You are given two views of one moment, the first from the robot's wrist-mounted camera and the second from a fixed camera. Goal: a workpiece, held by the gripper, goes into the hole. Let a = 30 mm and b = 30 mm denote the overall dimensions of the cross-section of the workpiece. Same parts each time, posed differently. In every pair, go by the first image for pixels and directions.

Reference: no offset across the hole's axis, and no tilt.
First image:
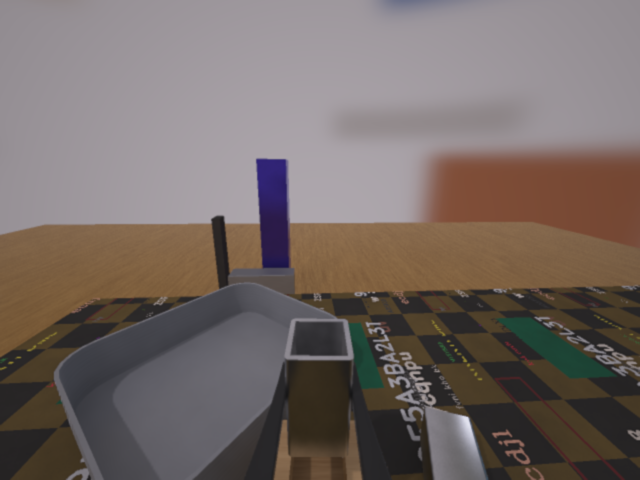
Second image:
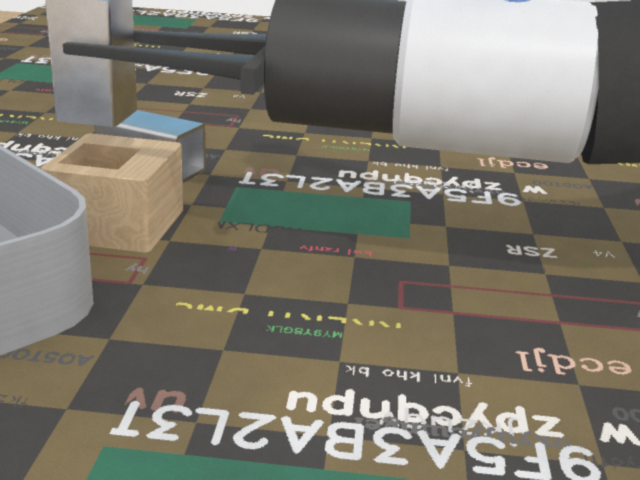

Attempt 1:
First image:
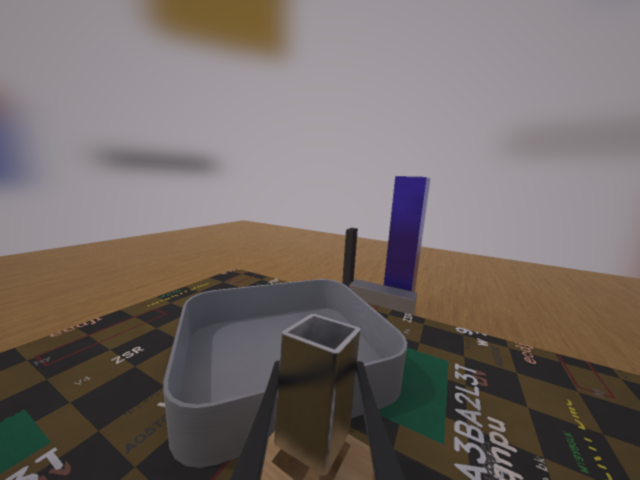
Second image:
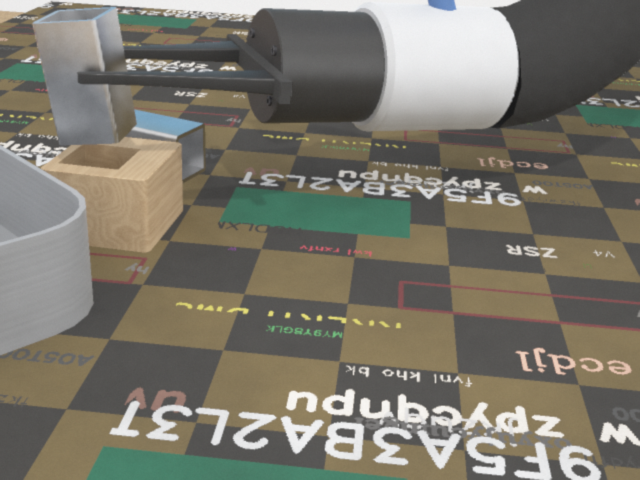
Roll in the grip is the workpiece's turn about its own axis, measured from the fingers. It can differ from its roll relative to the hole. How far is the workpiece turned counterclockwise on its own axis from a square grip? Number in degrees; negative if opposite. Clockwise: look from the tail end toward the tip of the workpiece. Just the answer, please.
-29
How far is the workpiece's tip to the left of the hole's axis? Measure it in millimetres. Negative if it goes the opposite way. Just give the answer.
0
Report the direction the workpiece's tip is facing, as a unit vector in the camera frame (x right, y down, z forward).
[-0.09, 0.99, 0.10]

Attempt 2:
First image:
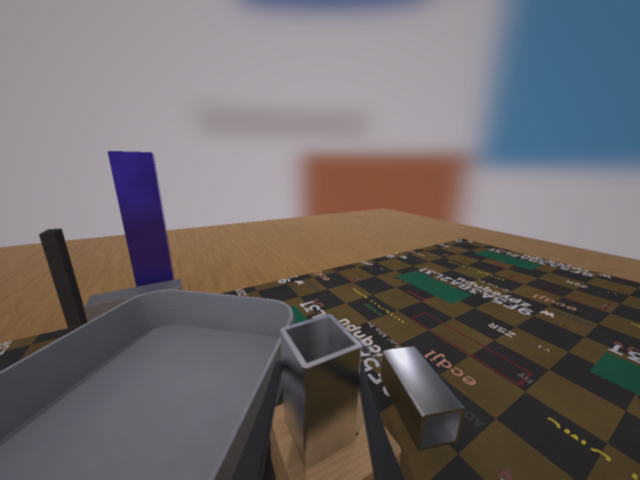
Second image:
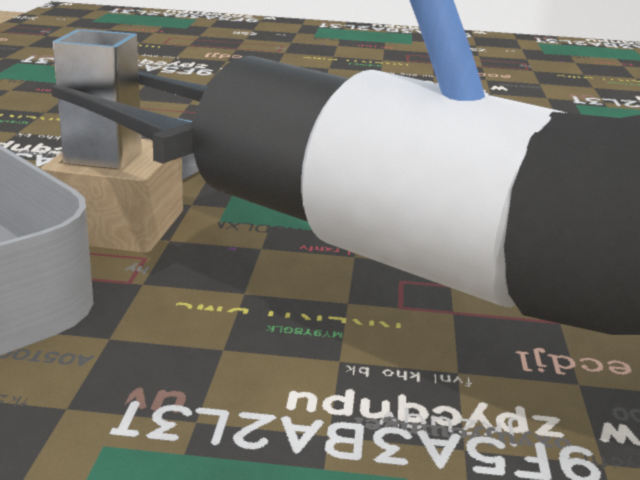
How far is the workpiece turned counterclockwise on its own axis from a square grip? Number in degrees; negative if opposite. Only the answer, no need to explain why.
28
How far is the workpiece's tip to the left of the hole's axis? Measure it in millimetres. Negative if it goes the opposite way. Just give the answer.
1
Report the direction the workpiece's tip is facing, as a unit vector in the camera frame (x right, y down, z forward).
[-0.01, 0.96, 0.28]

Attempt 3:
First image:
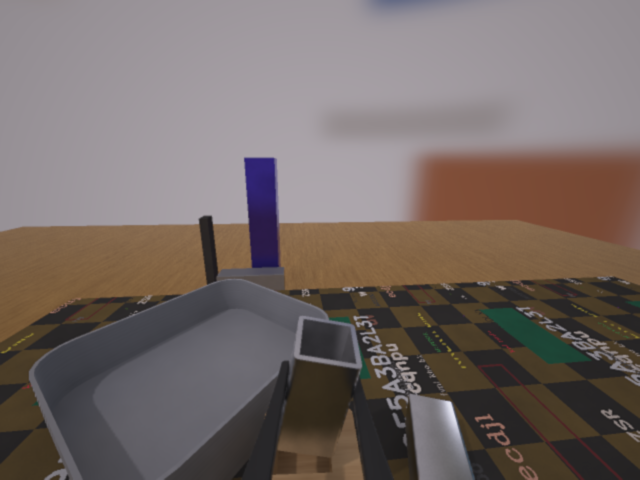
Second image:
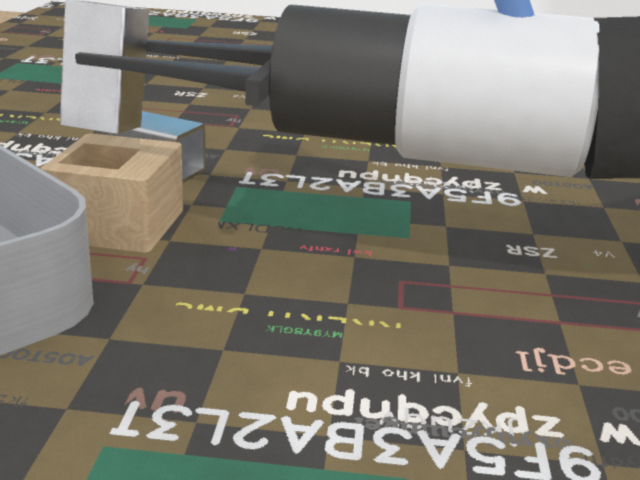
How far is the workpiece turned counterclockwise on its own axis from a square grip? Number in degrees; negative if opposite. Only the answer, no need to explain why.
0
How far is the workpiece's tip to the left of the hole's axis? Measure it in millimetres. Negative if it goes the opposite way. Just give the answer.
-2
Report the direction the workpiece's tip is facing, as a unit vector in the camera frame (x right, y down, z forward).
[-0.20, 0.93, 0.31]
